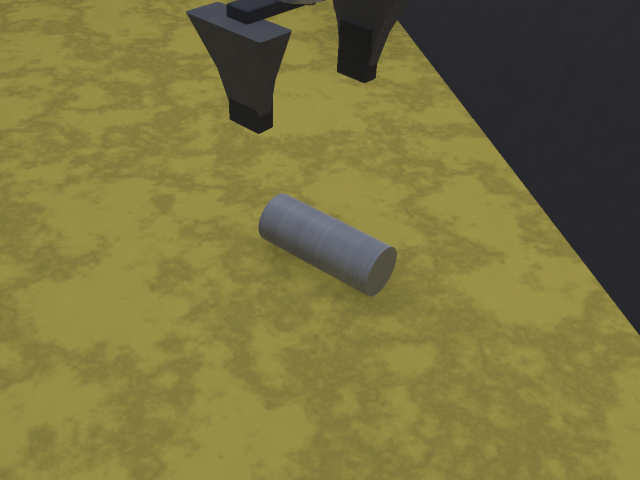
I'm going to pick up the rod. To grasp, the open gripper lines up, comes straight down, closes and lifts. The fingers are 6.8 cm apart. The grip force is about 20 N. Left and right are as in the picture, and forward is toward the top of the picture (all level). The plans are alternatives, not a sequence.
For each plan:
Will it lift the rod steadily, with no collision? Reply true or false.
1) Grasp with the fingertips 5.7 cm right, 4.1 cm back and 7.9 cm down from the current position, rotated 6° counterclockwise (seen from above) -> false
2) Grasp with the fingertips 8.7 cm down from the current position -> true
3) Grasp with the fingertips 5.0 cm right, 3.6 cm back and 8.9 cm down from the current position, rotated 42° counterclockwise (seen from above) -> false
